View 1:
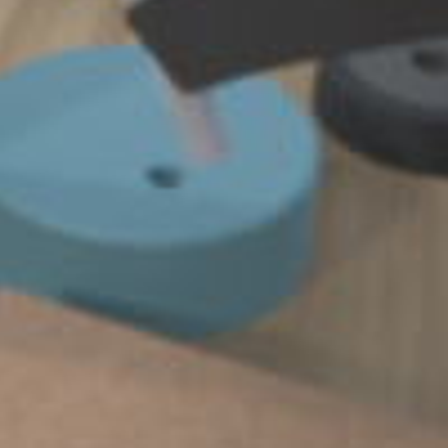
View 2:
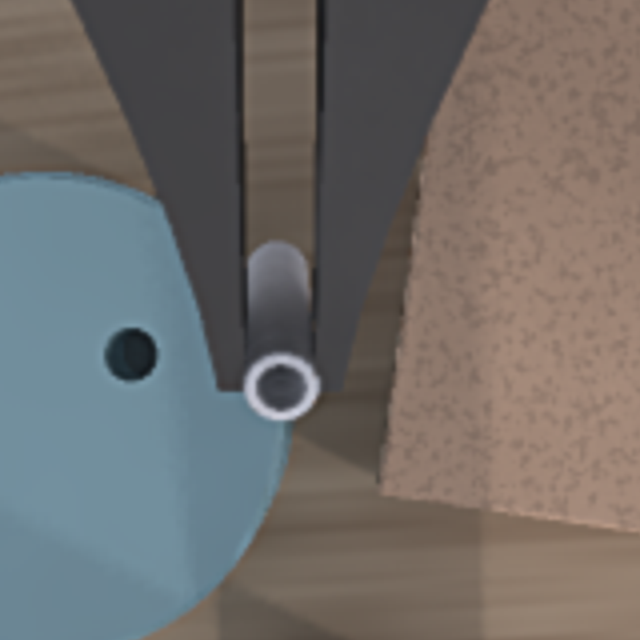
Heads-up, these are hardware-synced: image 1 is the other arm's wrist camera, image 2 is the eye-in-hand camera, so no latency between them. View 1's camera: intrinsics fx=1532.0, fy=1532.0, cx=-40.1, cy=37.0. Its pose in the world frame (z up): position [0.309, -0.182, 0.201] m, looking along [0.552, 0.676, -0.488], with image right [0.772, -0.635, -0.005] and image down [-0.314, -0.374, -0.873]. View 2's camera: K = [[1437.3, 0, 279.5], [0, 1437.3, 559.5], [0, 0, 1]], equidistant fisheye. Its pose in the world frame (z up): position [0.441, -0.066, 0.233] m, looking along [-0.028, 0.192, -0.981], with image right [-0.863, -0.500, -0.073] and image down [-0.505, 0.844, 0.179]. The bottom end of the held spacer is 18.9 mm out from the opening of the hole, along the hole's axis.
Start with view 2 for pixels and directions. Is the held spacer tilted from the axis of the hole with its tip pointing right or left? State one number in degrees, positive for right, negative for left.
-5

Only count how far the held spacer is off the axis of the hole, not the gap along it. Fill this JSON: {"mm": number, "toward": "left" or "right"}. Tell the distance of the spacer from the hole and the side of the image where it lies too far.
{"mm": 19, "toward": "right"}

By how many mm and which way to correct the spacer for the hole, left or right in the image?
19 mm left

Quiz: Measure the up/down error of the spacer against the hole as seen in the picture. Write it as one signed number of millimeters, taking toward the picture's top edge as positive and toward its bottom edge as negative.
+10 mm

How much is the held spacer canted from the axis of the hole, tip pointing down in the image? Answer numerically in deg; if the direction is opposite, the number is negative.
-21

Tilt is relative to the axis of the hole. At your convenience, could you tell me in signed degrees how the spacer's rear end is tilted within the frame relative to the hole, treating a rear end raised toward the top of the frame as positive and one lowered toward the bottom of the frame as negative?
-21°
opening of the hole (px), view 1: (165, 176)
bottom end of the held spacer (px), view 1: (208, 152)
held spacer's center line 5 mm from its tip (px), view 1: (197, 123)
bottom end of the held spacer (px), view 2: (277, 270)
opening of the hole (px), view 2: (130, 354)
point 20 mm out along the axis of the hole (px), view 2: (98, 361)
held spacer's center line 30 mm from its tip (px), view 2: (281, 382)
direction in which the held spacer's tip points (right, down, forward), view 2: [-0.01, -0.51, 0.86]
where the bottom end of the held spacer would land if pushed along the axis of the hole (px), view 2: (288, 273)
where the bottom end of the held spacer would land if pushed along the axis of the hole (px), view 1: (198, 257)
